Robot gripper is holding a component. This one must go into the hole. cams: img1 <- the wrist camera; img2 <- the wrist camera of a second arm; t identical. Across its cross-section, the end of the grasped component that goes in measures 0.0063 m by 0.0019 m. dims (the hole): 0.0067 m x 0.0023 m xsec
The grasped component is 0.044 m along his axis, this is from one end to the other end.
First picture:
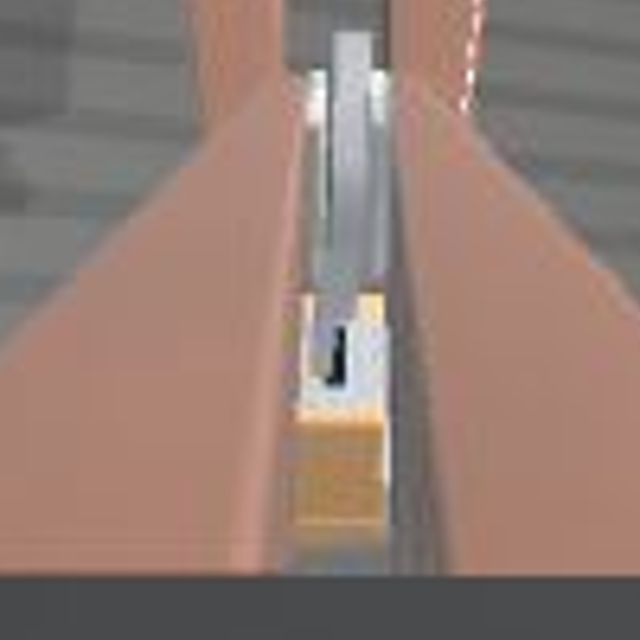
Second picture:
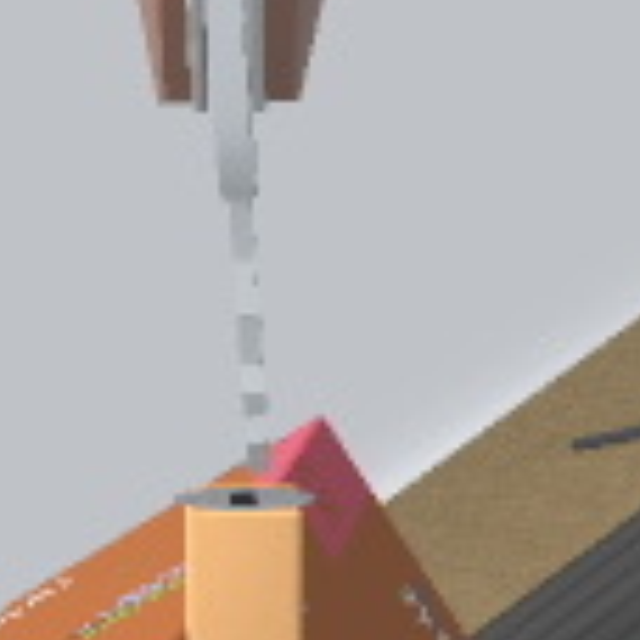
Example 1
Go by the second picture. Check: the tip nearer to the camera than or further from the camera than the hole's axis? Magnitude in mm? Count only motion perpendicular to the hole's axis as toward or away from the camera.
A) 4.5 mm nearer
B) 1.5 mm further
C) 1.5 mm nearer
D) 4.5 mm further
B
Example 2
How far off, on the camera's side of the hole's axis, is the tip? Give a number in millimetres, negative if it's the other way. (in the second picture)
-1.5
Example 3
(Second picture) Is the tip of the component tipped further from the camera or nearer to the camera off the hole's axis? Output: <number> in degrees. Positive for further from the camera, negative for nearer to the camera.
0
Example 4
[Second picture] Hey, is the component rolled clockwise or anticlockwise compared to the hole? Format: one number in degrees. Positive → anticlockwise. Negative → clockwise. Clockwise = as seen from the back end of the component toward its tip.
-1
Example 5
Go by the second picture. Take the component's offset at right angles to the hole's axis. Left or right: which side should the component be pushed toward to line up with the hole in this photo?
left
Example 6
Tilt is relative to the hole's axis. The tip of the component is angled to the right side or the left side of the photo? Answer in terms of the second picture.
It is angled to the right side.
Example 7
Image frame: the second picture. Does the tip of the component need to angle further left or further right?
Further left
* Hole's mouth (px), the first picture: x=333, y=357
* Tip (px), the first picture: x=319, y=361
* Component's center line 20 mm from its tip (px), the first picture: x=332, y=260
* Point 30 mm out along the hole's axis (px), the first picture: x=334, y=199
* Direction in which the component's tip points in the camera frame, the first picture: [-0.08, 0.56, 0.83]
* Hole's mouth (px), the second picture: x=243, y=498
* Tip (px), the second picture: x=259, y=472
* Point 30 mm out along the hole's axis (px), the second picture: x=240, y=142
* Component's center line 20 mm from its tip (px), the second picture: x=242, y=240
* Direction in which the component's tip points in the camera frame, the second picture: [0.07, 0.96, 0.26]
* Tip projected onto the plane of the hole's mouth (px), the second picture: x=259, y=495
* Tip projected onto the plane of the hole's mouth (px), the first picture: x=319, y=370
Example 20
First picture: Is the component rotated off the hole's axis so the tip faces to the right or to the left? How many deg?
4 deg left
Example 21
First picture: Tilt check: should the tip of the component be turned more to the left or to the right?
right
